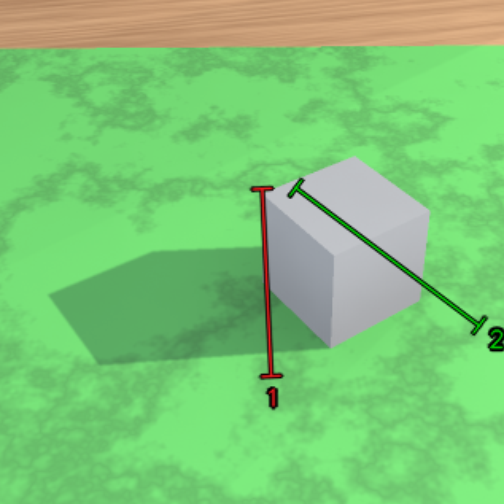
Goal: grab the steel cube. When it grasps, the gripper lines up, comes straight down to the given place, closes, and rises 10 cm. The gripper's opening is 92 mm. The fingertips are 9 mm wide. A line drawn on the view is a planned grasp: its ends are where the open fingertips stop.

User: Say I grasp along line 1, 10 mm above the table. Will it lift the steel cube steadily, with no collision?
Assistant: No
